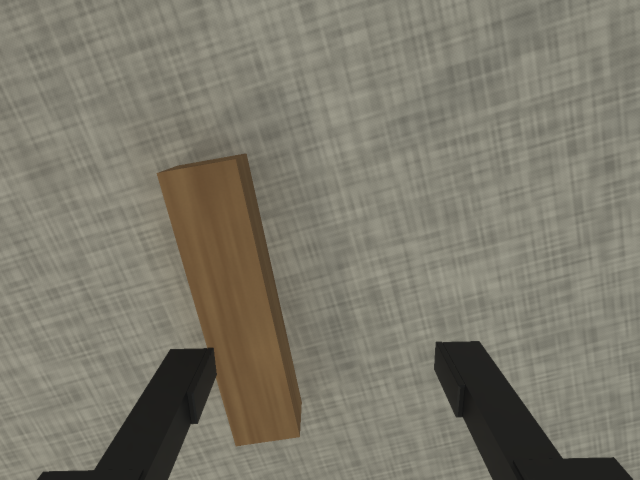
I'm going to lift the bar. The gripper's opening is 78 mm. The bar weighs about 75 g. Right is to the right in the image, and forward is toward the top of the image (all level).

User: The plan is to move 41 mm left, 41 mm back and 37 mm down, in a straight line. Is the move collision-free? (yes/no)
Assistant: yes

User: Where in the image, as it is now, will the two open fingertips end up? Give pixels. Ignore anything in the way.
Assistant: (153, 391) and (318, 387)

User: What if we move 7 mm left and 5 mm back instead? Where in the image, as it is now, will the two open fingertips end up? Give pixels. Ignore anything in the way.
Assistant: (197, 371) and (413, 366)

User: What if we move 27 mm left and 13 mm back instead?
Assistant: (143, 391) and (356, 386)
